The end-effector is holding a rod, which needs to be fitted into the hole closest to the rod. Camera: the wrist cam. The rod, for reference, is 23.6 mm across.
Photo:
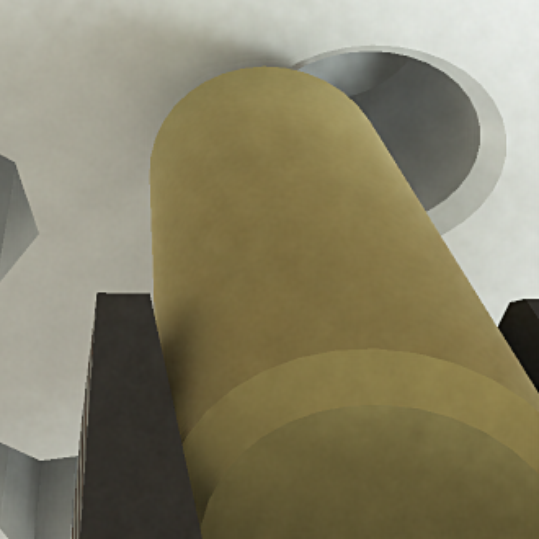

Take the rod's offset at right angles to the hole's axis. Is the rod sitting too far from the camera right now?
No
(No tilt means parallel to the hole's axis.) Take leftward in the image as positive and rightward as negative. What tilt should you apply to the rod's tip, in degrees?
-4°
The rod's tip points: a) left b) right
a
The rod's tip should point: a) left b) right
b
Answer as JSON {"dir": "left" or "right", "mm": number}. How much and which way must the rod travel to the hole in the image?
{"dir": "right", "mm": 10}
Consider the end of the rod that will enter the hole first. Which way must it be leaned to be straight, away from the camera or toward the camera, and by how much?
Toward the camera, 16°
